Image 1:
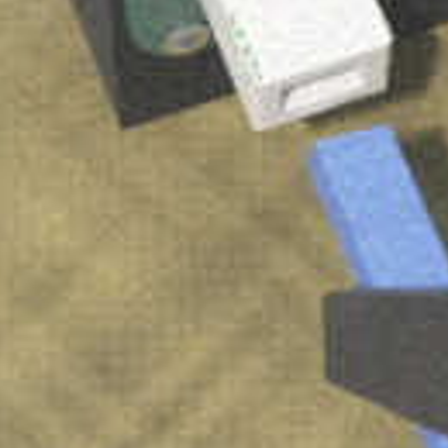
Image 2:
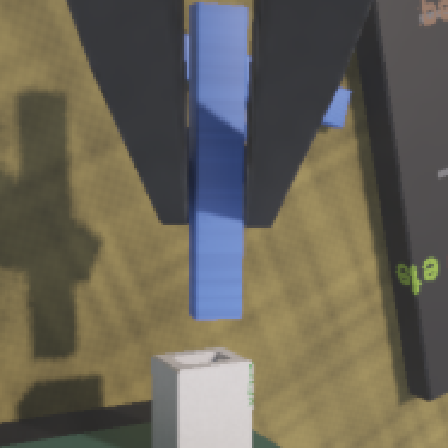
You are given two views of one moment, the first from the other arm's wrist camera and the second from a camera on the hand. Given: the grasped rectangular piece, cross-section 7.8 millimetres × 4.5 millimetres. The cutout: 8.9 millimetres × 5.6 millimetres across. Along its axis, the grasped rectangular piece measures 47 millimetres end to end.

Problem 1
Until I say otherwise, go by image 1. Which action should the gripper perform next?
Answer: Twist the grasped rectangular piece 12.0° counterclockwise, as seen from its rear end. Move the grasped rectangular piece 3.4 mm farther from the camera. Then guide it straight in.

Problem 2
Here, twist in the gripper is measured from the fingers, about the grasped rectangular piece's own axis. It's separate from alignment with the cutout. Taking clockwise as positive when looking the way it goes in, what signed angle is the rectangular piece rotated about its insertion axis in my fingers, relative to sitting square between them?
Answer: -16.3°

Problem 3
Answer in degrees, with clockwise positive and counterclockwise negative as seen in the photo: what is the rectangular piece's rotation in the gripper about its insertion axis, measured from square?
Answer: -16.3°

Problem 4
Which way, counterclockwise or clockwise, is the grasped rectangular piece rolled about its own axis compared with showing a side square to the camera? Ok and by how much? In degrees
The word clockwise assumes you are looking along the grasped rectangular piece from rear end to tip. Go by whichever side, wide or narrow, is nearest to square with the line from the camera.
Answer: Clockwise, 23.5°
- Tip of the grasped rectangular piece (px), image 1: (347, 144)
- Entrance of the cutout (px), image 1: (323, 87)
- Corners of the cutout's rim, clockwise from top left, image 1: (280, 89), (367, 60), (365, 86), (280, 114)
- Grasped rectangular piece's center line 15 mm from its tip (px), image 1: (407, 282)
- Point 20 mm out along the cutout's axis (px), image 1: (400, 266)
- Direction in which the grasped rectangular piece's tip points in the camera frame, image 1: [-0.36, -0.82, 0.45]
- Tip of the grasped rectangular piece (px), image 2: (215, 316)
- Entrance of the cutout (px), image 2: (202, 358)
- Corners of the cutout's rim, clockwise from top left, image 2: (171, 356), (217, 351), (233, 359), (185, 365)
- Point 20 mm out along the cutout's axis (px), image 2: (202, 239)
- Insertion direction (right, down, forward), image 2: [-0.04, 0.94, 0.34]
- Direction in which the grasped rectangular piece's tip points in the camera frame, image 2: [-0.04, 0.94, 0.34]
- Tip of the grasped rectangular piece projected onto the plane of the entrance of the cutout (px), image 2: (214, 362)
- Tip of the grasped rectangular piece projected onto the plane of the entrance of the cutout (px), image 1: (317, 74)
